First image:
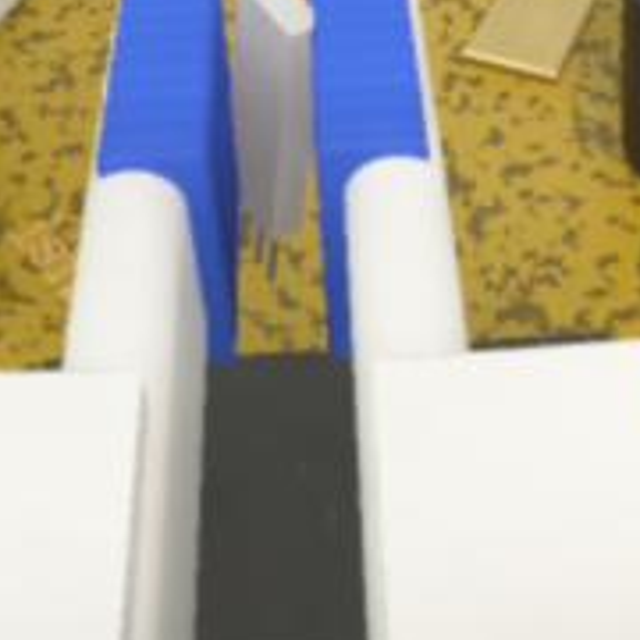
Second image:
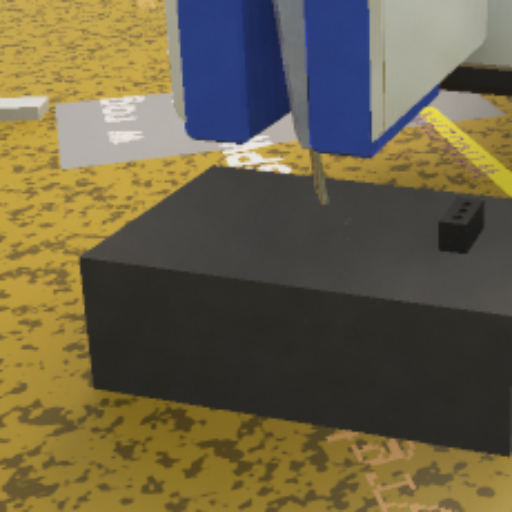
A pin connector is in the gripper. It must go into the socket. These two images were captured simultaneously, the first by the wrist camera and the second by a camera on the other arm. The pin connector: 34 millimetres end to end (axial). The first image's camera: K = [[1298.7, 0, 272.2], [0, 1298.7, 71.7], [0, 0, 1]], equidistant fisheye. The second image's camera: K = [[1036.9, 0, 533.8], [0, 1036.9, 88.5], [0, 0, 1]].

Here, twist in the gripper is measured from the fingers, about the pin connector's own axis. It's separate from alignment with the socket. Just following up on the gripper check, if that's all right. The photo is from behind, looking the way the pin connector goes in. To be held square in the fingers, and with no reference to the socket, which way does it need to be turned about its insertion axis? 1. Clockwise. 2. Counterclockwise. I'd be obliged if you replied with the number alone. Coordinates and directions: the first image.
1
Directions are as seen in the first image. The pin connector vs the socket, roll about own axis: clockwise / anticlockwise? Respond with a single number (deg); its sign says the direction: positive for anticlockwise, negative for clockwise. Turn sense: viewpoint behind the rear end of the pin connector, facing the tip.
31
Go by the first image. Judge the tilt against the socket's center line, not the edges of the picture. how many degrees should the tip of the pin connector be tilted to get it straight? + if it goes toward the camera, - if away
+3°
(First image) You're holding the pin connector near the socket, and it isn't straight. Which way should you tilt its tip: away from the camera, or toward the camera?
toward
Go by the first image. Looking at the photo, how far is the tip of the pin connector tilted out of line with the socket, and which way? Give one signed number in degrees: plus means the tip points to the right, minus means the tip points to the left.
-8°
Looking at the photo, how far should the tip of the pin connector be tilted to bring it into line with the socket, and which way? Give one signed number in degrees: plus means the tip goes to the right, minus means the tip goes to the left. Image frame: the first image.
8°
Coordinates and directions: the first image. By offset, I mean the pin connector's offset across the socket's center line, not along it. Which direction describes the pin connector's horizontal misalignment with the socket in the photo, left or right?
Right
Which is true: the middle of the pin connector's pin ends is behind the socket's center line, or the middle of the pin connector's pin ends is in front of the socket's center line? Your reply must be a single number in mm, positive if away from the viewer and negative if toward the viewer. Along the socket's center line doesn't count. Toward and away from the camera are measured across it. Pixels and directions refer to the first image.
18
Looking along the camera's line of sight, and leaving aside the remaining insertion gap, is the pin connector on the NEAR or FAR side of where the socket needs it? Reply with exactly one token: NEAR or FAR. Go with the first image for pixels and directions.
FAR
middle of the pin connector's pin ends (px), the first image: (257, 261)
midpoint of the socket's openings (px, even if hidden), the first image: (137, 487)
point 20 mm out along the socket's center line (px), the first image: (101, 361)
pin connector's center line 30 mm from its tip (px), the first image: (278, 32)
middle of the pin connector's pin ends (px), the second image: (322, 198)
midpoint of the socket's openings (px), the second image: (461, 210)
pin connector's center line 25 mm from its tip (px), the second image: (290, 5)
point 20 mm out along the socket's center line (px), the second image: (462, 80)
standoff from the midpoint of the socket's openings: 9 mm
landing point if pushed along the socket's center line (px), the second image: (324, 262)
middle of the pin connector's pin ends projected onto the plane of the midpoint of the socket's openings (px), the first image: (264, 318)
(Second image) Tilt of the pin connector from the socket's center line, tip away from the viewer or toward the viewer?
toward
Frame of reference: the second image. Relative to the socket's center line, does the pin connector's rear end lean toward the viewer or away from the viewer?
away
